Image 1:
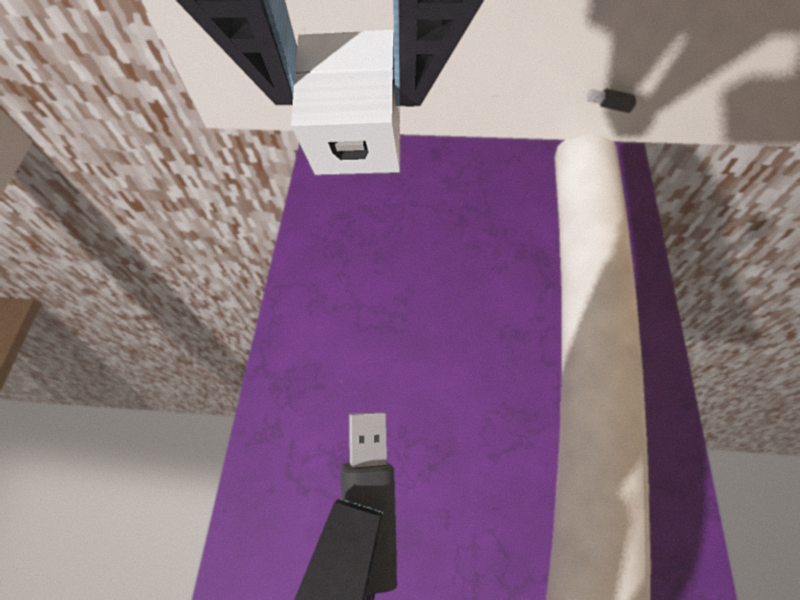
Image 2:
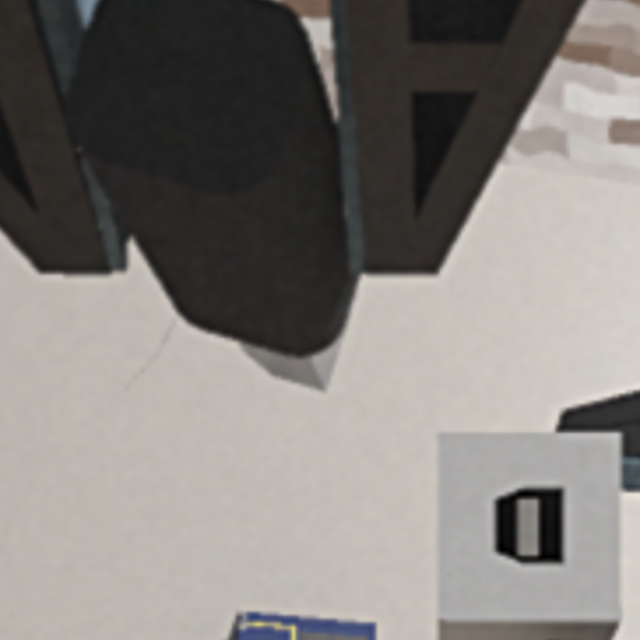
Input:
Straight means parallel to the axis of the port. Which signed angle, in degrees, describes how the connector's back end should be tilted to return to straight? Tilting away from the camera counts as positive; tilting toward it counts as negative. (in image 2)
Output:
+2°

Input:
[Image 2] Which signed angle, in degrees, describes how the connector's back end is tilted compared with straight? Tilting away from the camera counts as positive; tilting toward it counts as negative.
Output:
-2°

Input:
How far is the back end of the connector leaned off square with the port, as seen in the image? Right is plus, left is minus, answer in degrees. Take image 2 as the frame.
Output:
-4°

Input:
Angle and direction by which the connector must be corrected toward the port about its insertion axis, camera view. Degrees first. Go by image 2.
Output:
18° counterclockwise

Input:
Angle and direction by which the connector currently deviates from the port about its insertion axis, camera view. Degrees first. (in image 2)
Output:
18° clockwise

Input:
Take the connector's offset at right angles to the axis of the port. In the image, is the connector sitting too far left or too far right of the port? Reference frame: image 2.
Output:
Left

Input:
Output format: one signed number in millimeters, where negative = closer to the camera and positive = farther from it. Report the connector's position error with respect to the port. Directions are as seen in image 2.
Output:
-1.9
